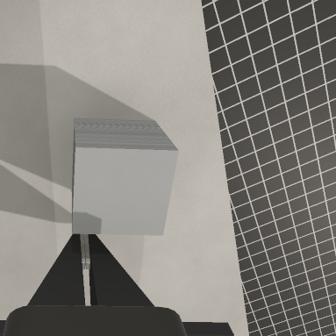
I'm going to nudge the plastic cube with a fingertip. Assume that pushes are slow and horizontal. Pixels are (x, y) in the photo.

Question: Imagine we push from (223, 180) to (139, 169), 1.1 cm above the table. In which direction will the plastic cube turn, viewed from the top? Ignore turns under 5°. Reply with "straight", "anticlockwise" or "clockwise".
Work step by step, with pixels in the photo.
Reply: In the photo, it goes mostly left.
The center of mass is at (116, 173). Projected to the push's height, it's at (114, 165).
The push's line passes through the center of mass.
Pushing left, through the center of mass, slides it with almost no turn.
Answer: straight
